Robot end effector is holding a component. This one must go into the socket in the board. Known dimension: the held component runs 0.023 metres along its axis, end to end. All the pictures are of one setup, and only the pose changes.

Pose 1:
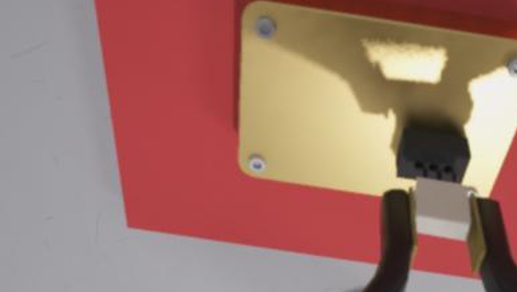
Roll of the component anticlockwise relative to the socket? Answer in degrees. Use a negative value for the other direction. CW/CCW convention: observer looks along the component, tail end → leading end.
2

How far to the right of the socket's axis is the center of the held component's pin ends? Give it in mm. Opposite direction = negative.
1.3

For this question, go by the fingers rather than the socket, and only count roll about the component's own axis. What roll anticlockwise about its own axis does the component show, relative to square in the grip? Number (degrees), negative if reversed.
-1

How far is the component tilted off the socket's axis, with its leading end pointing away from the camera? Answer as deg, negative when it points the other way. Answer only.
8
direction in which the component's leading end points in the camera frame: [0.16, -0.55, 0.82]

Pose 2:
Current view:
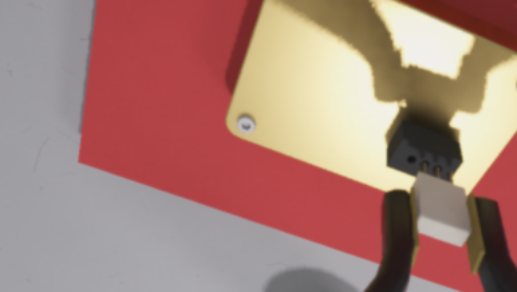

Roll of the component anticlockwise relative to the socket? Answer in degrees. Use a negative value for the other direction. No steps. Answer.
3

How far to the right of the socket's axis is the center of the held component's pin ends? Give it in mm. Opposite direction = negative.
2.8

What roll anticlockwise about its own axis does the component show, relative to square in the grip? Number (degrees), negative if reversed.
-14

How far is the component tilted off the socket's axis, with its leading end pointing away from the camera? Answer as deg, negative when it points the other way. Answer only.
3
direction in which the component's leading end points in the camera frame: [0.11, -0.63, 0.77]

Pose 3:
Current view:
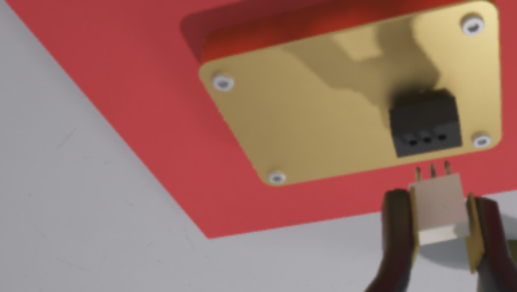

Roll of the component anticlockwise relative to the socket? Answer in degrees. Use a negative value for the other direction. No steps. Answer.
3

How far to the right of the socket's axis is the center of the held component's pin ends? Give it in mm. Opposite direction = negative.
0.3

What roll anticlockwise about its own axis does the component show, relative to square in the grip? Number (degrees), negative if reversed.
23

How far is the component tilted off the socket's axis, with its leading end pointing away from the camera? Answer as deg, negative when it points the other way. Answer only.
14
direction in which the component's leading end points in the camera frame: [0.04, -0.68, 0.73]

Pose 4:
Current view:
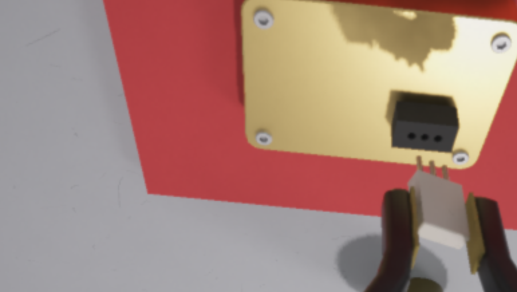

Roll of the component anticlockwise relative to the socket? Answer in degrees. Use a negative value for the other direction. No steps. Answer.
-19

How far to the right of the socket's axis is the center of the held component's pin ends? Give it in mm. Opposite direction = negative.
1.1

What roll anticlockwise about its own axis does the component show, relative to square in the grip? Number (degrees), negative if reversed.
-19

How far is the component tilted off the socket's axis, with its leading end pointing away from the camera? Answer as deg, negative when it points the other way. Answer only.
1
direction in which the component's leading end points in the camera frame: [0.03, -0.75, 0.66]

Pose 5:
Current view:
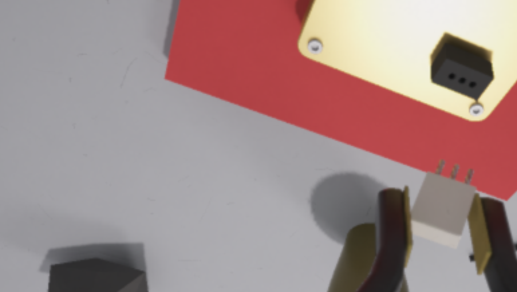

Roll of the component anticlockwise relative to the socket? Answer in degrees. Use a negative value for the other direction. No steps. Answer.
17

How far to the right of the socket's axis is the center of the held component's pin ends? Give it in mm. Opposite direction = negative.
-3.5

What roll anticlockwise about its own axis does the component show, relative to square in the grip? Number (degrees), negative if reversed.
0

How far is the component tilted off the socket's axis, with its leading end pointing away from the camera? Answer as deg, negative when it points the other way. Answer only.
8
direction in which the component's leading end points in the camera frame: [0.37, -0.67, 0.64]

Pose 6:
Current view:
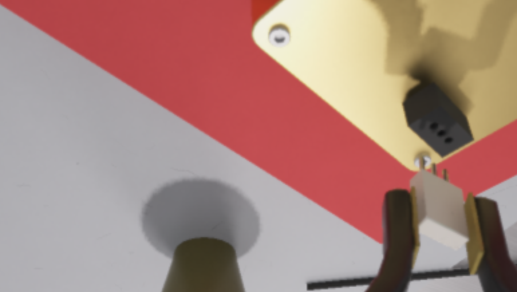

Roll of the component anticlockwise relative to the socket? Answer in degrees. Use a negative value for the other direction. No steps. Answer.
19

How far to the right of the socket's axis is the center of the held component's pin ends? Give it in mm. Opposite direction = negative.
-3.8

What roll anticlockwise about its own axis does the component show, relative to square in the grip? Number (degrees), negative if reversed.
-26

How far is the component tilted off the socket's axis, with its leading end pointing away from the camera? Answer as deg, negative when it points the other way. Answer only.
12
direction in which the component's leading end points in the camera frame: [0.06, -0.70, 0.71]

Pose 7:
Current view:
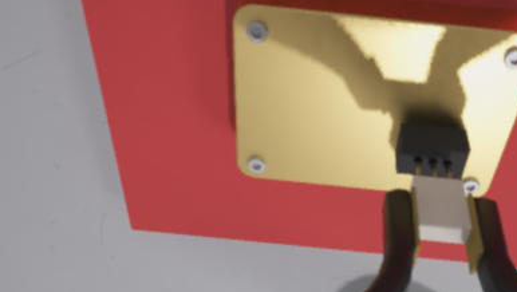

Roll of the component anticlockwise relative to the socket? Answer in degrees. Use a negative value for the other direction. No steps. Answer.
0

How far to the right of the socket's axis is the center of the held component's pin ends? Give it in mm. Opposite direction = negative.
0.0

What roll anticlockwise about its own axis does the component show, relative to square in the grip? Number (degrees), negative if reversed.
0

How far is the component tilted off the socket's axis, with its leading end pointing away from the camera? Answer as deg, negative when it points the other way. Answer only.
0
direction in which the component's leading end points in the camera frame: [0.06, -0.70, 0.71]

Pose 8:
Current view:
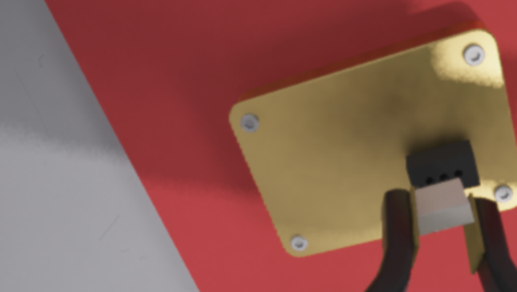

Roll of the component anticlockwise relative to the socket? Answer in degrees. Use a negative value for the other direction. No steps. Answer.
0

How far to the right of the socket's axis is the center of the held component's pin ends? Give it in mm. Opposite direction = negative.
-2.5

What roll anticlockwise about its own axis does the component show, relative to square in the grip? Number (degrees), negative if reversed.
24

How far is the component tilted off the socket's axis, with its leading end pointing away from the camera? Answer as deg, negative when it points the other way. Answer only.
7
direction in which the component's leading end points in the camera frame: [0.09, -0.39, 0.92]
